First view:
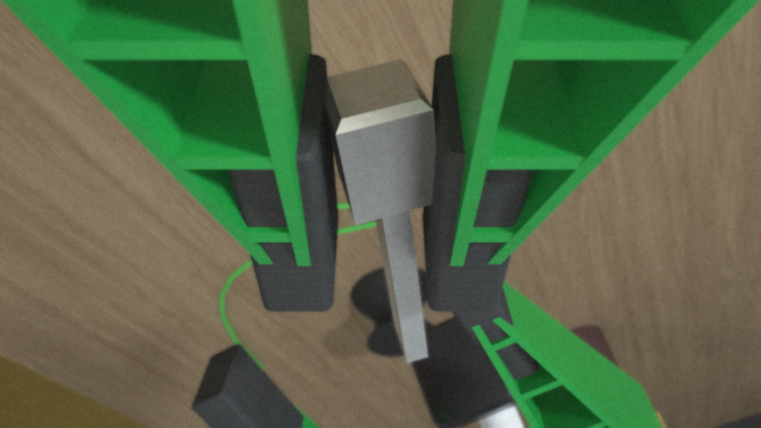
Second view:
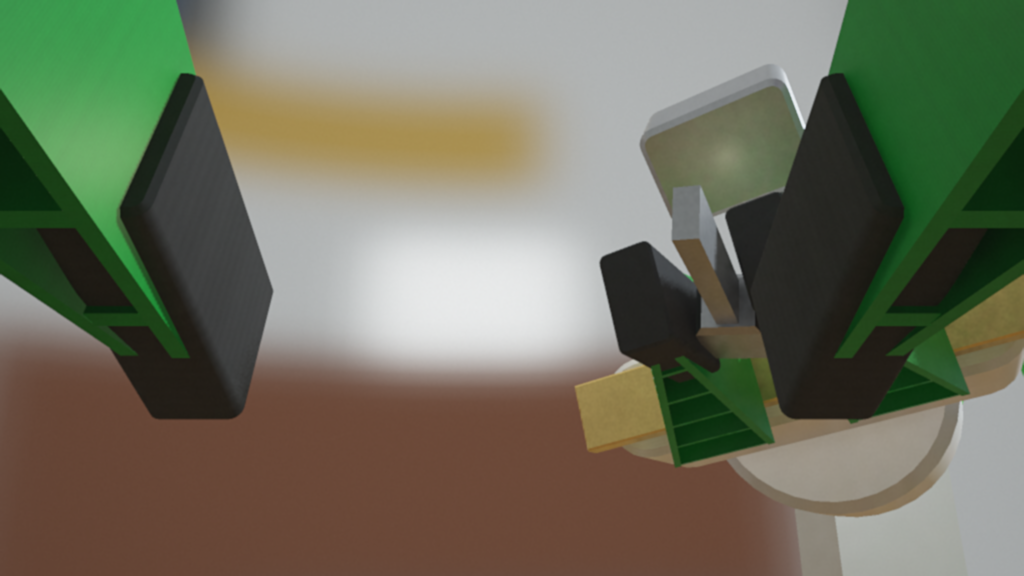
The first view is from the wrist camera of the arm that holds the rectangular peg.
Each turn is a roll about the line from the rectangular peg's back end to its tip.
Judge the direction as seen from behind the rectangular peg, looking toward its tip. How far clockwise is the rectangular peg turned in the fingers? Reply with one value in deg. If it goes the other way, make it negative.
-14
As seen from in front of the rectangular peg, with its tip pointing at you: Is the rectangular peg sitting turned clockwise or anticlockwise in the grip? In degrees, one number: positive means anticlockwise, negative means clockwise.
-14
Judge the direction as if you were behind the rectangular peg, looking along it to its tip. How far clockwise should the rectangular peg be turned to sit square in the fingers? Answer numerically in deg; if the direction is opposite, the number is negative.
14
